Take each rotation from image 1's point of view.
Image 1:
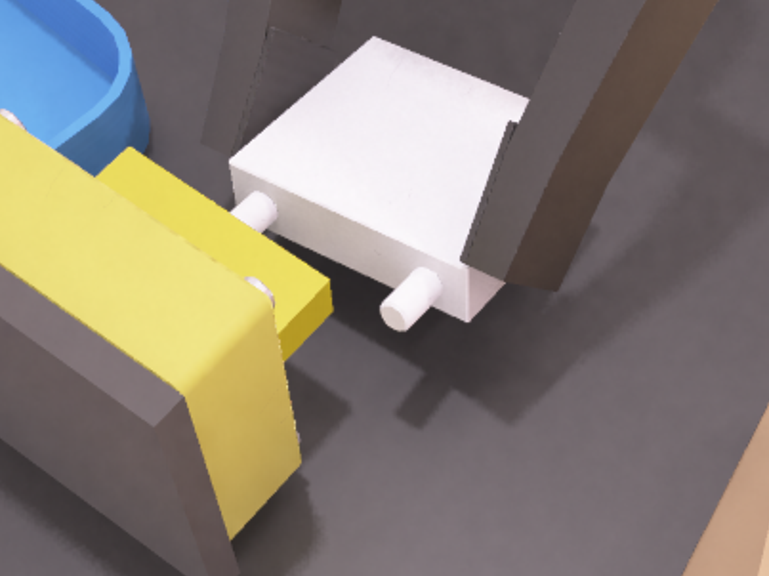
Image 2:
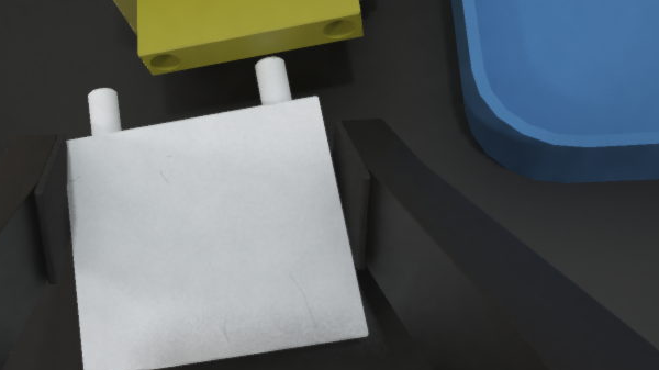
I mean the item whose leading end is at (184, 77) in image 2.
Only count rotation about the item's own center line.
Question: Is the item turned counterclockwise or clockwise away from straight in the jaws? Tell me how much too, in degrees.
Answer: 6° clockwise
